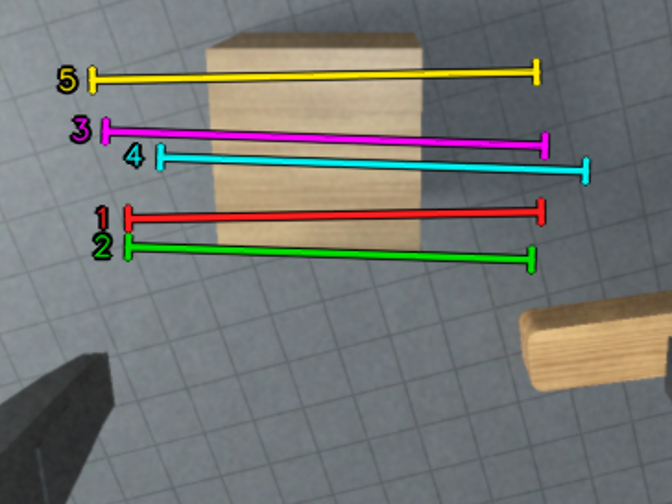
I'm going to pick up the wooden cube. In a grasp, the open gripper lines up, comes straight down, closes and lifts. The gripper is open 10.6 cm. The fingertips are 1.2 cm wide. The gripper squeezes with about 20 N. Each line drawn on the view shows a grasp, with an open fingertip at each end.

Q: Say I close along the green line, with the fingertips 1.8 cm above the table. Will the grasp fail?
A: Yes
